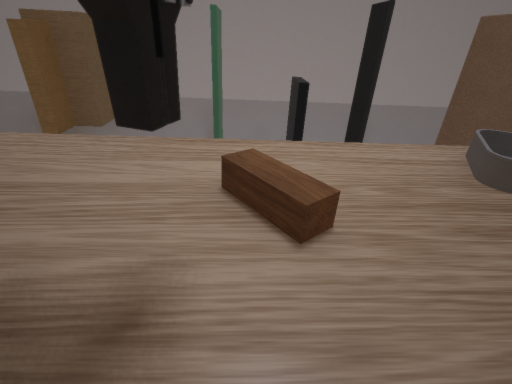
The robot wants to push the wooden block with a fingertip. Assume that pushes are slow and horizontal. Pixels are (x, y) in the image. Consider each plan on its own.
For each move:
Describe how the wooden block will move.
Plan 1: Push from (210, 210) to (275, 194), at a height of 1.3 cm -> It slides along with almost no turn.
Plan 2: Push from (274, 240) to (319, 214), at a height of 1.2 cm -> It slides, and turns counterclockwise by about 30° (seen from above).
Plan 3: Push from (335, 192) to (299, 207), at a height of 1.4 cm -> It slides, and turns clockwise by about 25° (seen from above).
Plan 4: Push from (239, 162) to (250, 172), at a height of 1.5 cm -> It slides along with almost no turn.
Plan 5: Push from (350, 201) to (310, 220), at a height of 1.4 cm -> It slides, and turns clockwise by about 30° (seen from above).
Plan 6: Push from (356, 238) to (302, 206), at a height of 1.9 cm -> It slides along with almost no turn.
